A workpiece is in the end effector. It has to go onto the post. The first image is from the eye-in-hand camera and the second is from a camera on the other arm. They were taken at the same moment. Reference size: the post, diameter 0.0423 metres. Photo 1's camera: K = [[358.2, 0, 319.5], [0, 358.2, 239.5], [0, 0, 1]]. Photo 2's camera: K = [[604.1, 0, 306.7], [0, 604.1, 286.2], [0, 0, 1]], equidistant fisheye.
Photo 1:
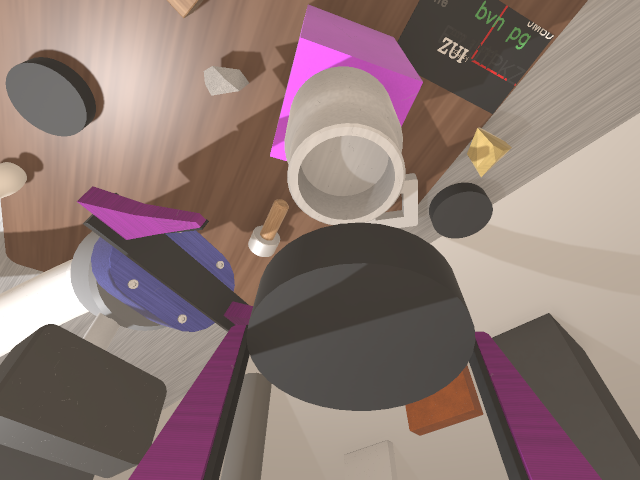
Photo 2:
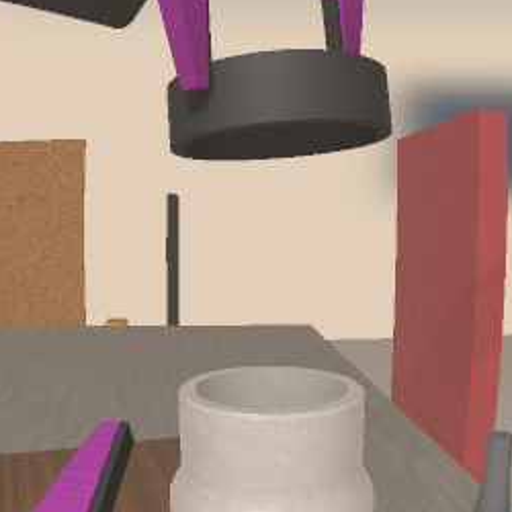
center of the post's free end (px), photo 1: [346, 181]
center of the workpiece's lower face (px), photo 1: [356, 304]
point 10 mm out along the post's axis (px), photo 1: [347, 197]
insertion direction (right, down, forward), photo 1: [0.01, -0.65, 0.76]
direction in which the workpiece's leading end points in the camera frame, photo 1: [0.05, -0.58, 0.81]
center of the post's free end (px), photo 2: [271, 386]
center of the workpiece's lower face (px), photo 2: [281, 143]
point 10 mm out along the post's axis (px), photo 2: [271, 343]
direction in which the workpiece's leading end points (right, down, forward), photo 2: [0.08, 0.99, 0.08]
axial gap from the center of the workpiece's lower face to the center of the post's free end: 54.2 mm
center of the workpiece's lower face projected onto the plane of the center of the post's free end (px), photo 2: [278, 388]
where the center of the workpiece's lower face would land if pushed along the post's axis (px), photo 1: [346, 186]
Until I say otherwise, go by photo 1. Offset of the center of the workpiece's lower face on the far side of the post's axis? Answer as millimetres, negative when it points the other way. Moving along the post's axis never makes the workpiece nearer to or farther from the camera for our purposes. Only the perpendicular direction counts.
2.0
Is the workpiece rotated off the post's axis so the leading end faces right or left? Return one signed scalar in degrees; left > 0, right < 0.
-2
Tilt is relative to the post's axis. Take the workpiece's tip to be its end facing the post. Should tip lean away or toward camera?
toward
